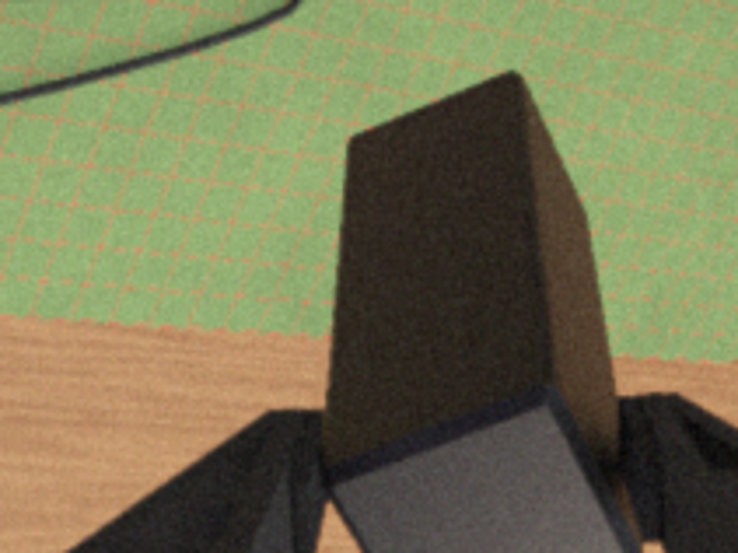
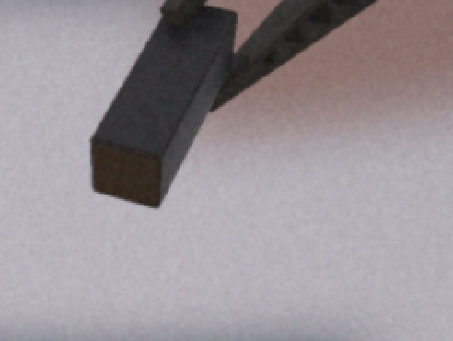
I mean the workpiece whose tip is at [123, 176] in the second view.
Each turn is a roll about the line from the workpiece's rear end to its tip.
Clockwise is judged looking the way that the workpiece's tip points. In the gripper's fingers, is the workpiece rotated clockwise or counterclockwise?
Counterclockwise
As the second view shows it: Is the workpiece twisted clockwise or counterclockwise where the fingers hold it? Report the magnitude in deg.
Clockwise, 22 degrees
